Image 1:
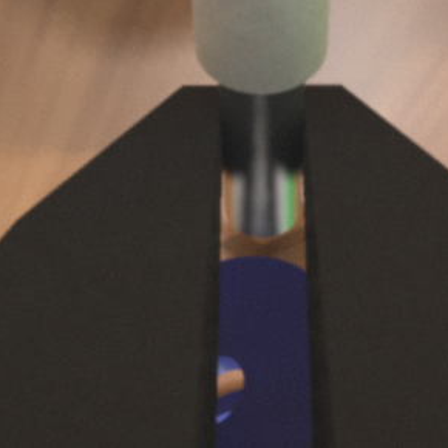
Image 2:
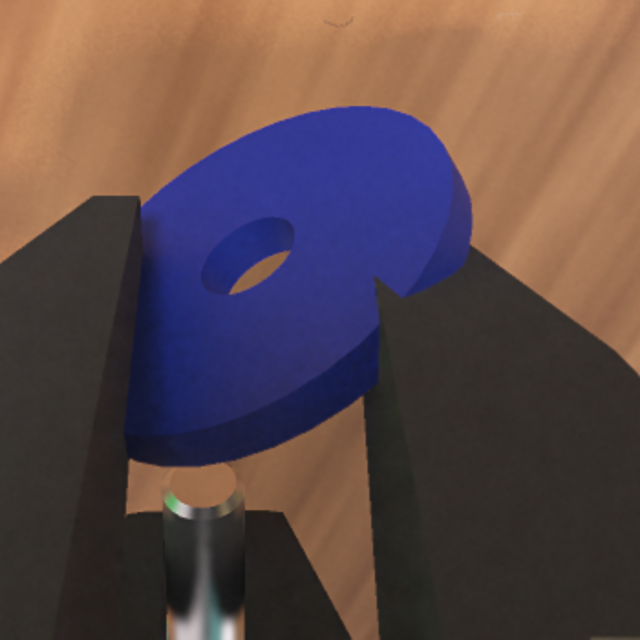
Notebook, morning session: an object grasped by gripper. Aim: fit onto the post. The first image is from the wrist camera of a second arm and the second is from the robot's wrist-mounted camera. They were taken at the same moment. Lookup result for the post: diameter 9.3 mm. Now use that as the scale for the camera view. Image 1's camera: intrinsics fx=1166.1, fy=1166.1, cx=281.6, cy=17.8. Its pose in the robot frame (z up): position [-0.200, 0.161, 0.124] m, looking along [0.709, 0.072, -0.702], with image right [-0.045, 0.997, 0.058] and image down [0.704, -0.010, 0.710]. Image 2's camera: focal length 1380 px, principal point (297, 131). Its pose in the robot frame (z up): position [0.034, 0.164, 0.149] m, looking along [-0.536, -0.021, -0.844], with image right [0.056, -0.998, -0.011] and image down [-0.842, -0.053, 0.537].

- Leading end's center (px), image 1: (212, 390)
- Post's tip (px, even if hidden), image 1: (262, 210)
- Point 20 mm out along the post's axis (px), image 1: (263, 297)
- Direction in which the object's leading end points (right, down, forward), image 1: [-0.48, -0.61, -0.63]
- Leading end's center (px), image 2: (270, 288)
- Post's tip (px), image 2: (203, 482)
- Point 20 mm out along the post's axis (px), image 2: (199, 346)
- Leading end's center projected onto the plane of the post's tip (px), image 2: (268, 528)
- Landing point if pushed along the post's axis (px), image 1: (202, 257)
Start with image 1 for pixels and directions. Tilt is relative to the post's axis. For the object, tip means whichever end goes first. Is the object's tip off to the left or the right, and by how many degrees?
The left, 29°
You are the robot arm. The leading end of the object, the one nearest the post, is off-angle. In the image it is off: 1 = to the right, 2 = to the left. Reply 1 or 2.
2
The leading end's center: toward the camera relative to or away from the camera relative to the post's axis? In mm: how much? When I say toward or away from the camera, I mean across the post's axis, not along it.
Toward, 6.3 mm
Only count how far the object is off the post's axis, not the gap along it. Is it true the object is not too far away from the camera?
Yes
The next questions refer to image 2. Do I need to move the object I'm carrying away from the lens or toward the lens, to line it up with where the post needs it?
I need to move it away from the lens.
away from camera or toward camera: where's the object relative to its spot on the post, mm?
toward camera, 6.7 mm
